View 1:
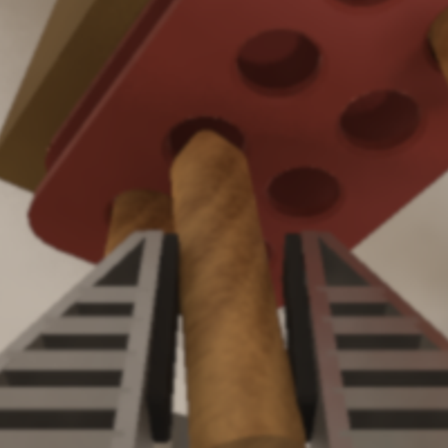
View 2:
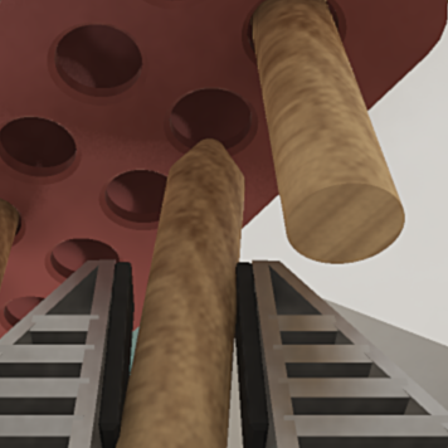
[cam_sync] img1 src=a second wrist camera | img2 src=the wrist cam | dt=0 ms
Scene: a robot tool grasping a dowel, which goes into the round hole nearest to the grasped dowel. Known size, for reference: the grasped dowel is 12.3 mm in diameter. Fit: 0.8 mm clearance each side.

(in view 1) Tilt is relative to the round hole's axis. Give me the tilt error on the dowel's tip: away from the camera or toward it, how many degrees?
Away from the camera, 4°
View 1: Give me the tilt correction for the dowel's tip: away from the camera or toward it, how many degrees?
Toward the camera, 4°
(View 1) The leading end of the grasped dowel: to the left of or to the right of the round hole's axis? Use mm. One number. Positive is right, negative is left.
-0.2
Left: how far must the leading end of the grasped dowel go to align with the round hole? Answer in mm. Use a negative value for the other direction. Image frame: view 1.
-0.2
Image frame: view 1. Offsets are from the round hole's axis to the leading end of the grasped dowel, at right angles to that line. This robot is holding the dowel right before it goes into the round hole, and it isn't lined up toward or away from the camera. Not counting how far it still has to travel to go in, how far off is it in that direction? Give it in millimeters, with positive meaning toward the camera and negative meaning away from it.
+3.7 mm
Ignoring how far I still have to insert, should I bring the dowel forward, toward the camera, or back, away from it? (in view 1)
I should bring it back.
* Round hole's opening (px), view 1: x=206, y=149
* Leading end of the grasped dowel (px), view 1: x=205, y=141
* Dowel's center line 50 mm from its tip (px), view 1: x=247, y=445
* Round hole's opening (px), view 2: x=210, y=125
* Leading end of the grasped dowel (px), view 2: x=210, y=148
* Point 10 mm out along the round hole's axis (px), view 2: x=213, y=166
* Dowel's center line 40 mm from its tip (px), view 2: x=180, y=384
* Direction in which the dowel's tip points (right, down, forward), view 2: [0.12, -0.62, 0.78]
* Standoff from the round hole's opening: 1.7 mm
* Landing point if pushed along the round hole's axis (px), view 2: x=210, y=141
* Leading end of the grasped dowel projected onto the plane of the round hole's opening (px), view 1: x=205, y=134
